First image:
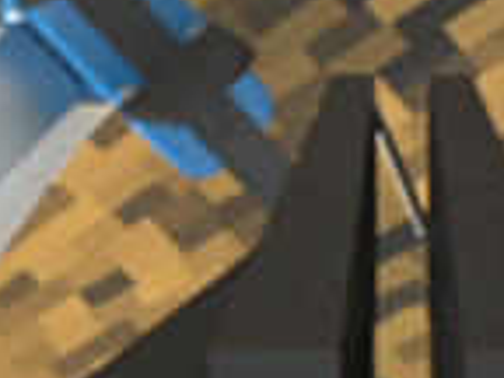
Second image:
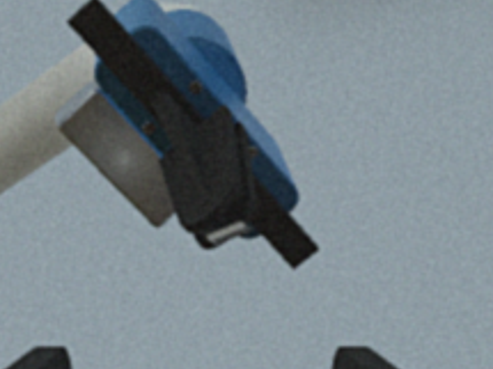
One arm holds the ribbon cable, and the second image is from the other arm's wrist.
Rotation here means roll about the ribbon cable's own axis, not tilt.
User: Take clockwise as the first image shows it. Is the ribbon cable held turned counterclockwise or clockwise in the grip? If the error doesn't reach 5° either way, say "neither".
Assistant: counterclockwise

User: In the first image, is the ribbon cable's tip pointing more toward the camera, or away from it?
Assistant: away

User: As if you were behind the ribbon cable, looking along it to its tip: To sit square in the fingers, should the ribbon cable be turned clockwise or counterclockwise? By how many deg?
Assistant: 23.3° clockwise

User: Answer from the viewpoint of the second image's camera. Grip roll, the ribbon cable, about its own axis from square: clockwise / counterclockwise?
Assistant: clockwise
